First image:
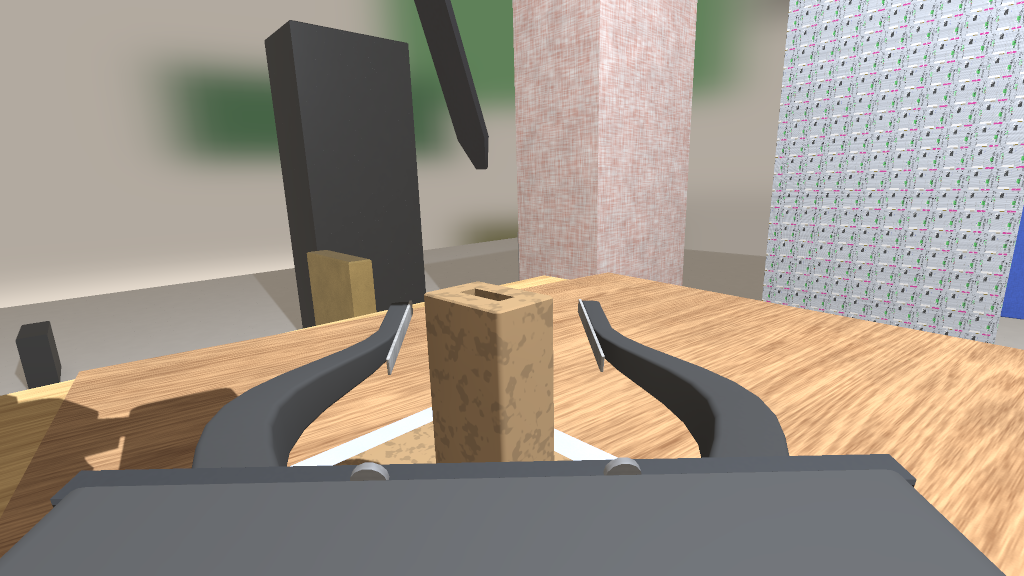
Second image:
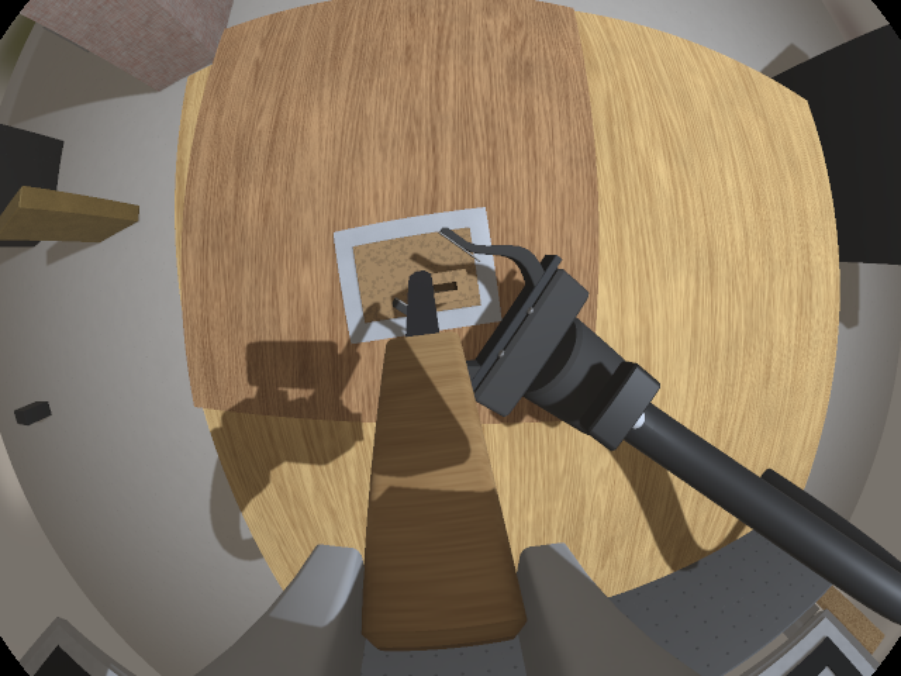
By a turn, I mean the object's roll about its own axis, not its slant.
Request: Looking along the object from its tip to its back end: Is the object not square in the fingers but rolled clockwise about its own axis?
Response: yes

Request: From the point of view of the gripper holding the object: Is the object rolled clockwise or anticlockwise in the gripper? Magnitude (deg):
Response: anticlockwise, 6 deg
